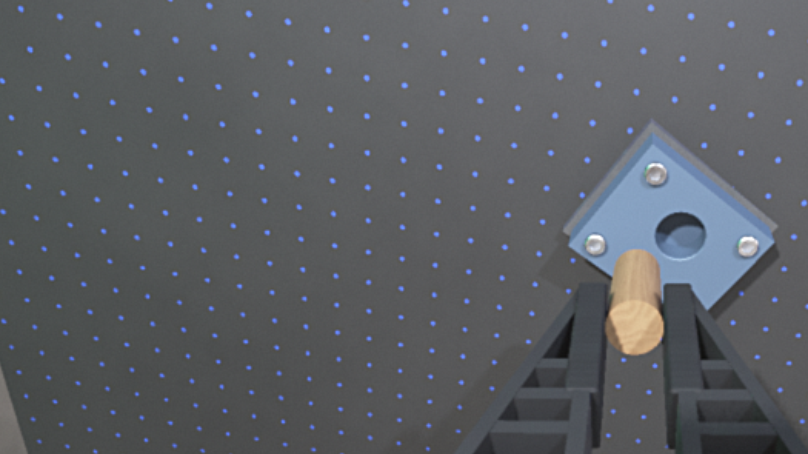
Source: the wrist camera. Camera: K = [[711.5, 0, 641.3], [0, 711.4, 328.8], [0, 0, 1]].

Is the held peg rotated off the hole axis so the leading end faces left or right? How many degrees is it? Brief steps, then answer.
Leading end at (636, 271)
30 mm back along its center line: (635, 315)
If it were straight, that would be at (635, 340)
The difference has a component of 1.2 px right
At about 5.04 px/mm, that's 1.2 / 5.04 = 0.2 mm
Its back end leans asin(0.2 / 30) = 0° that way
Final answer: 0°
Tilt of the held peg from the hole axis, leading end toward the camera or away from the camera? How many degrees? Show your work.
Leading end at (636, 271)
30 mm back along its center line: (635, 315)
If it were straight, that would be at (635, 340)
The difference has a component of 23.5 px toward the camera
At about 4.3 px/mm, that's 23.5 / 4.3 = 5.5 mm
Its back end leans asin(5.5 / 30) = 11° that way, so its leading end points away from the camera
Final answer: 11° away
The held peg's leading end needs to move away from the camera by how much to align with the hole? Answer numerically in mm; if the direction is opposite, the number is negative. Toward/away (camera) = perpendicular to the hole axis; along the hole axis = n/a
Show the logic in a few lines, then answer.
Leading end at (636, 271), hole at (680, 236)
Gap along the axis ≈ 34.0 mm
Pushed straight in, it lands at (638, 215)
Its miss has a component of 23.1 px toward the camera
Scale that way ≈ 3.32 px/mm
Offset = 23.1 / 3.32 = 7.0 mm
Final answer: 7.0
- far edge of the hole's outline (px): (680, 259)
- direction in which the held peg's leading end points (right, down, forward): [0.01, -0.36, 0.93]
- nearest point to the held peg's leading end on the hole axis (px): (686, 295)
